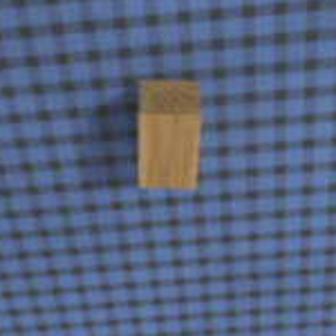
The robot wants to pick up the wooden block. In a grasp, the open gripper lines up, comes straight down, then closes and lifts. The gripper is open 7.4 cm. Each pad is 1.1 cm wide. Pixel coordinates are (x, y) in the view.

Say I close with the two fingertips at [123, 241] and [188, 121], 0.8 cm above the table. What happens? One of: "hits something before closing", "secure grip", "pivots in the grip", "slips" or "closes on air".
hits something before closing
